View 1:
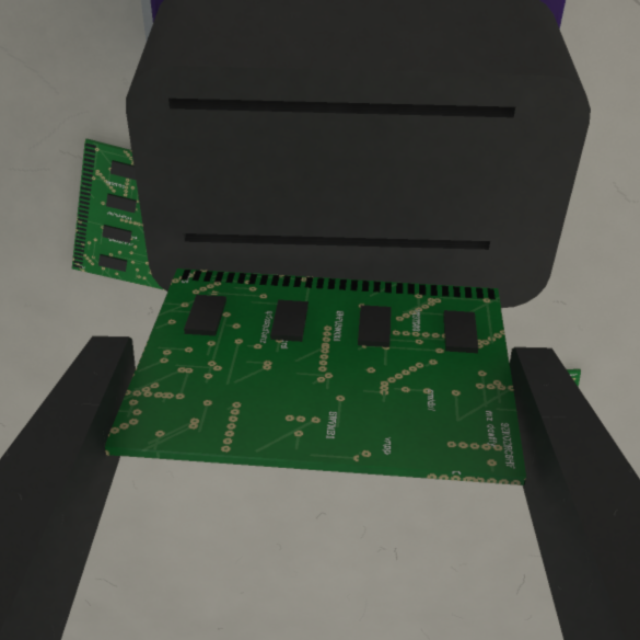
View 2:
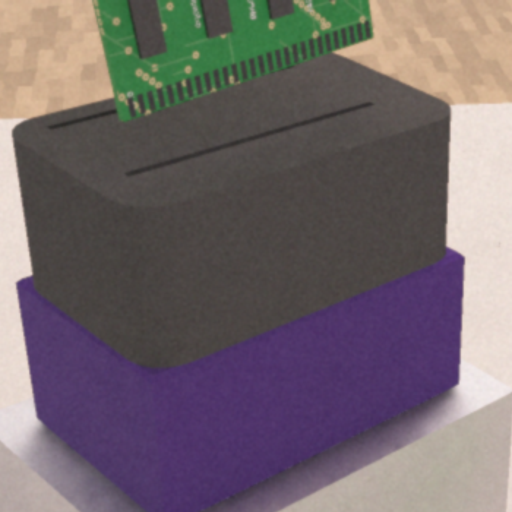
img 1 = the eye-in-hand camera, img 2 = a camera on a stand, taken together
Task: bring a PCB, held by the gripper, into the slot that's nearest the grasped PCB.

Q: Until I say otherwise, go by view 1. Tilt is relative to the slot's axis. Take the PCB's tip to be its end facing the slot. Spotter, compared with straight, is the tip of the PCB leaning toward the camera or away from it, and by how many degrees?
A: Away from the camera, 7°
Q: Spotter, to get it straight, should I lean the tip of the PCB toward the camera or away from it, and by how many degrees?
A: Toward the camera, 7°
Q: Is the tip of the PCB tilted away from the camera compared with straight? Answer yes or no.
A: yes
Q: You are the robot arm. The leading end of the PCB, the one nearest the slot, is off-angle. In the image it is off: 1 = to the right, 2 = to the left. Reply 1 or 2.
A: 1
